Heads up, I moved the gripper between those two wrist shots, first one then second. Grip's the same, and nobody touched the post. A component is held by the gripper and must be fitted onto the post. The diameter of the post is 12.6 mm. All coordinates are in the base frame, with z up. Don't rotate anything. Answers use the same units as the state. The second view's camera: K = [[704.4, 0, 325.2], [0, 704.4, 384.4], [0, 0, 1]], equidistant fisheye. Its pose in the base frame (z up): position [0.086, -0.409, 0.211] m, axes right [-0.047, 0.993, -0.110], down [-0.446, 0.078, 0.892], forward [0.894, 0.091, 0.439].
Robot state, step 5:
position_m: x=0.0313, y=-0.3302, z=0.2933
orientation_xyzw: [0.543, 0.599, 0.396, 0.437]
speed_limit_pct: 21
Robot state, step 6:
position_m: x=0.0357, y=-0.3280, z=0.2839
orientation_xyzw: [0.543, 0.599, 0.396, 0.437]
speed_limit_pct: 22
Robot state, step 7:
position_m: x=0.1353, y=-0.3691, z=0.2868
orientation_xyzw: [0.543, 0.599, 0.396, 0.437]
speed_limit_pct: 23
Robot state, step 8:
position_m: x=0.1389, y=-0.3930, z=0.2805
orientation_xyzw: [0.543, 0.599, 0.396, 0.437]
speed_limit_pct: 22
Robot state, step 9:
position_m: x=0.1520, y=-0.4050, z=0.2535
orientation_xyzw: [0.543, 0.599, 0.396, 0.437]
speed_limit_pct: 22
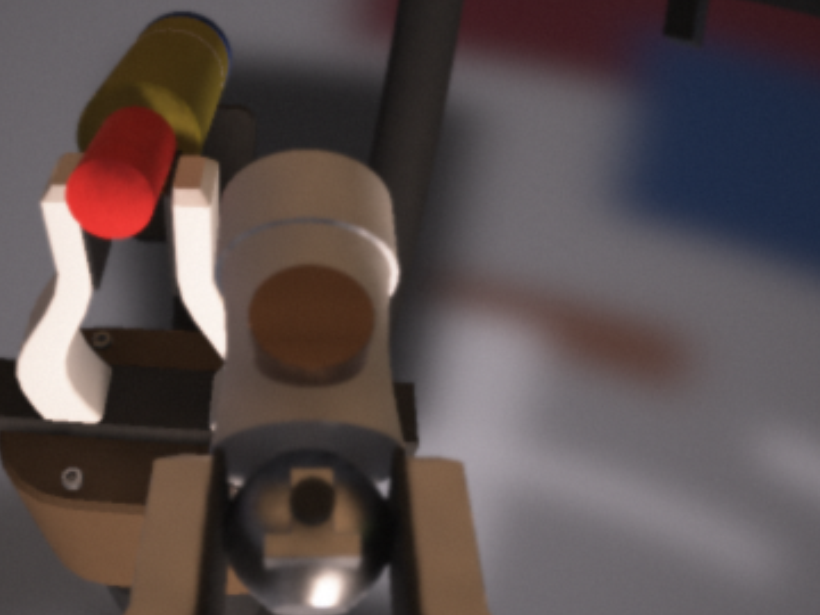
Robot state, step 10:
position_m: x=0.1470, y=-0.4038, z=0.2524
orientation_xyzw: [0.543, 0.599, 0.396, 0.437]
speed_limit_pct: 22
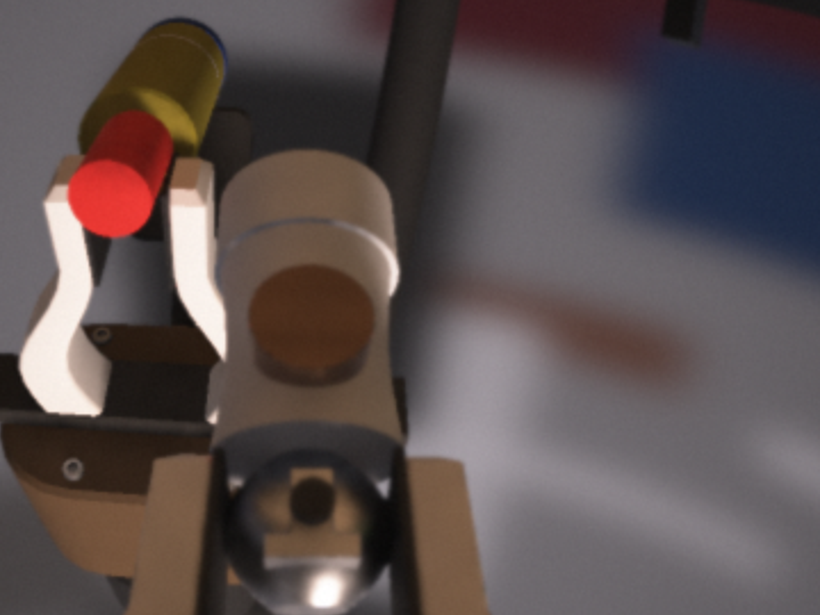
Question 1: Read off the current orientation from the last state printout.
[0.543, 0.599, 0.396, 0.437]
